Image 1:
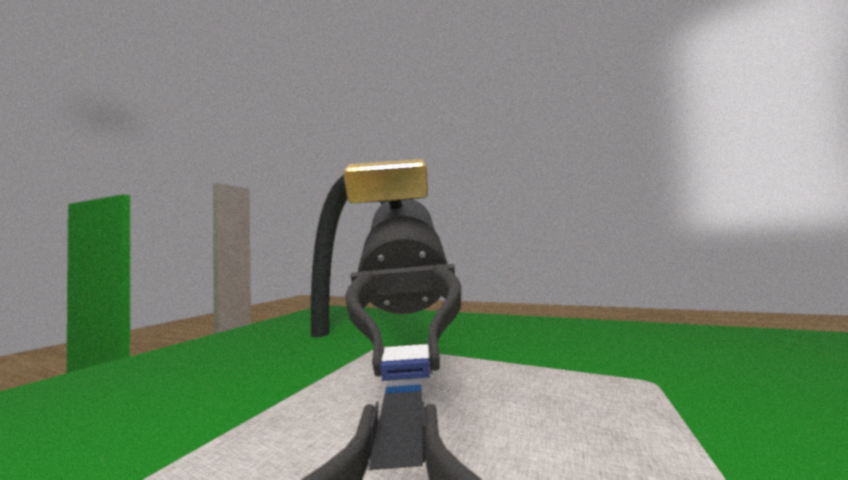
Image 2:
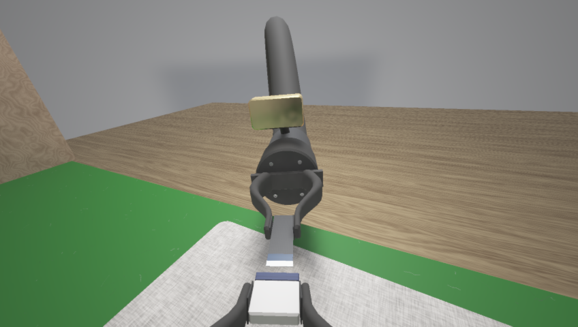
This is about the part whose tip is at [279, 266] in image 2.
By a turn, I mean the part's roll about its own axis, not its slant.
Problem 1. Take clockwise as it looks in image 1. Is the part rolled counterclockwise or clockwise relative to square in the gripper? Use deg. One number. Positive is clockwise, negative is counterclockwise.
-4

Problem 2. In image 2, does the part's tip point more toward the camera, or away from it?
toward

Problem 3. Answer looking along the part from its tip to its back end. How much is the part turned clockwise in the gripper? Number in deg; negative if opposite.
4
